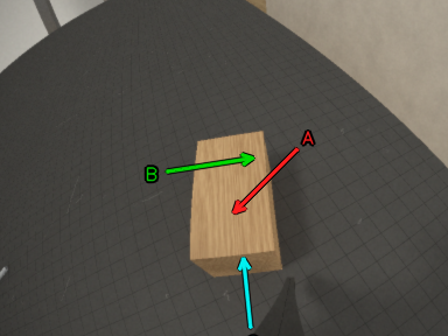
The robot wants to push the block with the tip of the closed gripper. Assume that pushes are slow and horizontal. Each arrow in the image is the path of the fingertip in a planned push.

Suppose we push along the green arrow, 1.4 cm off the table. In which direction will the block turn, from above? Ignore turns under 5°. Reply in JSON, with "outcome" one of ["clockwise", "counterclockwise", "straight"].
{"outcome": "clockwise"}
